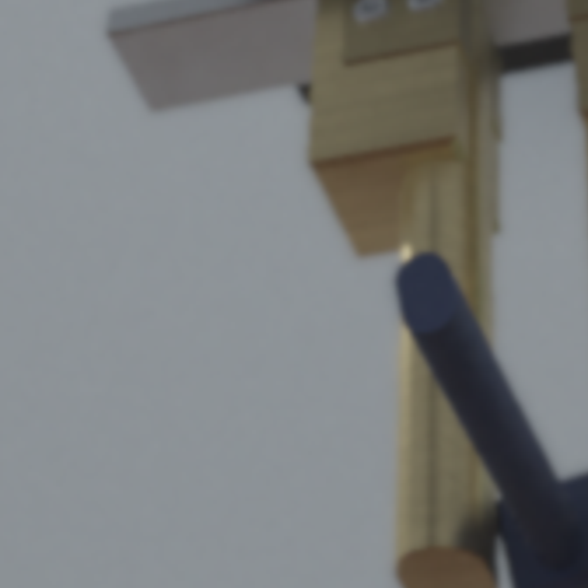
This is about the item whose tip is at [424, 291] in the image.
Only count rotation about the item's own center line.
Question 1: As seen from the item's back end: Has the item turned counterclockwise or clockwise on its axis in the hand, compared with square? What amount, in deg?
Clockwise, 10 degrees
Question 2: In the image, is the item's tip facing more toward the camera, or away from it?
Toward
